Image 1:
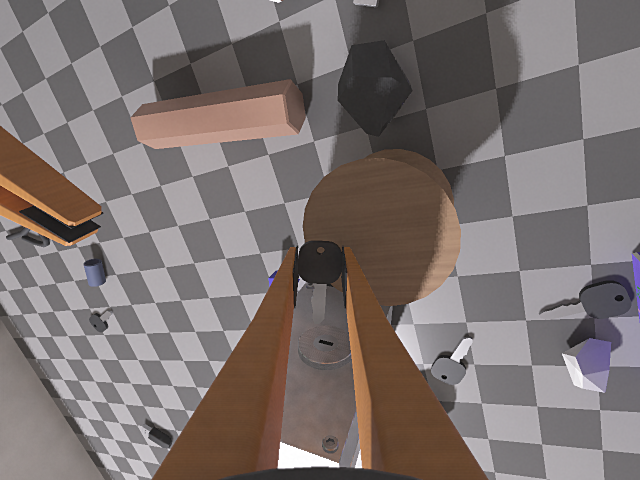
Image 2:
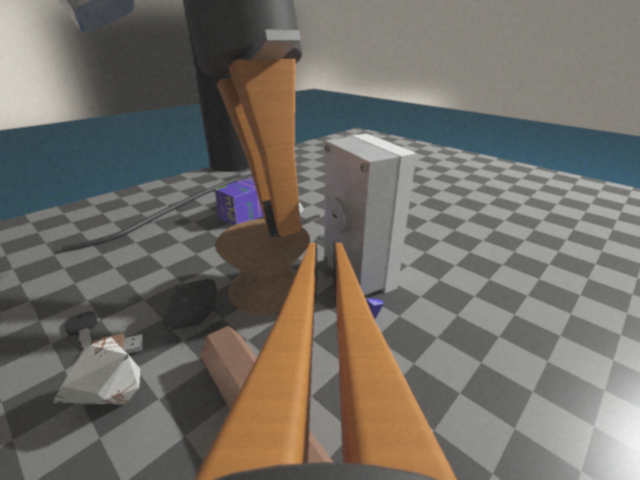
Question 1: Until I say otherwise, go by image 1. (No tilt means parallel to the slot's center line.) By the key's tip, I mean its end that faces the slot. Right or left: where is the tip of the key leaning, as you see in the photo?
left
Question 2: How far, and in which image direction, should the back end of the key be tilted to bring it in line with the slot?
3° to the left
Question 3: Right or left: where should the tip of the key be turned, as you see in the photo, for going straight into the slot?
right
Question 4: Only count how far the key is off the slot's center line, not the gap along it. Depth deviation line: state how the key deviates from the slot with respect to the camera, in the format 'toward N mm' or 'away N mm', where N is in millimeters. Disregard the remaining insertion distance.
toward 4 mm
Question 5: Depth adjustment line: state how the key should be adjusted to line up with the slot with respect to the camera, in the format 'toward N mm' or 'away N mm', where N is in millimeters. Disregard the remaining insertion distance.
away 4 mm
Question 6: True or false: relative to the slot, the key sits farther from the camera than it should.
False
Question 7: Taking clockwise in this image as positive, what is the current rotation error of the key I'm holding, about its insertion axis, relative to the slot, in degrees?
-21°
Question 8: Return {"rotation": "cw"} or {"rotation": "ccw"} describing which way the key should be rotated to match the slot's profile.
{"rotation": "cw"}
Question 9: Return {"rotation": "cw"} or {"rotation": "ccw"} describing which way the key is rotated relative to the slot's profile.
{"rotation": "ccw"}
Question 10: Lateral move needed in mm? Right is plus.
5 mm
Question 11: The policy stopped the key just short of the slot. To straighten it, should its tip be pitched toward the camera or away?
Its tip should be pitched away from the camera.
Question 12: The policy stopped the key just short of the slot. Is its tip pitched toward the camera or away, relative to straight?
Its tip is pitched toward the camera.
